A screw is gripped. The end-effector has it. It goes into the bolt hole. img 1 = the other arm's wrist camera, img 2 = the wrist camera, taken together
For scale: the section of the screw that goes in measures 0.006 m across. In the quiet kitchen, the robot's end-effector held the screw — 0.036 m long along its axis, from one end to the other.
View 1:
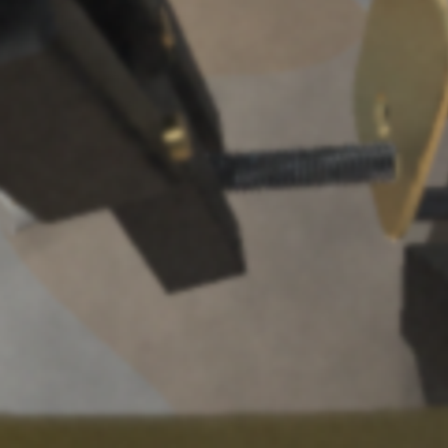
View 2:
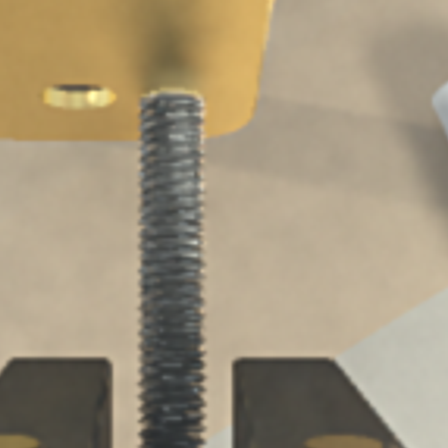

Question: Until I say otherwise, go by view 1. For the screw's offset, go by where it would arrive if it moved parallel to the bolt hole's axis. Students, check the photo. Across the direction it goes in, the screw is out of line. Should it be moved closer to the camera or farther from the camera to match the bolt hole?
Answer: Farther
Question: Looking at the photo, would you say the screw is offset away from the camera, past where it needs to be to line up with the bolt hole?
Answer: No
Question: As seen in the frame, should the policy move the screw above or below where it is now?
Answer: Above
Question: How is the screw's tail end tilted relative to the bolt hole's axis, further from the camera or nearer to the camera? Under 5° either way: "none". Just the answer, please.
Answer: none
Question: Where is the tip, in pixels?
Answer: (393, 162)
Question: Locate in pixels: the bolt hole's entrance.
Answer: (381, 115)
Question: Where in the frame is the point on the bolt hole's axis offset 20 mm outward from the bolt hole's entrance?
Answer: (244, 123)
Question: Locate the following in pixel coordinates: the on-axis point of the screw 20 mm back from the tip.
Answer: (252, 171)
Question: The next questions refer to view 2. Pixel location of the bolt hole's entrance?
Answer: (77, 96)
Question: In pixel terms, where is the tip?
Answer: (172, 99)
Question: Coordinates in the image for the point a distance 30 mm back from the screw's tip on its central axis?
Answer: (172, 442)
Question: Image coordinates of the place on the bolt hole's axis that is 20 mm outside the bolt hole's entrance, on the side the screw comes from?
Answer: (73, 321)
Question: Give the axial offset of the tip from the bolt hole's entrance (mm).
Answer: 0.1 mm
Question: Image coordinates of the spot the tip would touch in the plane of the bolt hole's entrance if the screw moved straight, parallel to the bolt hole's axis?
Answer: (172, 97)
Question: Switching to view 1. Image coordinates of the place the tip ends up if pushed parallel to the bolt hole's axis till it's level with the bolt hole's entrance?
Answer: (394, 162)
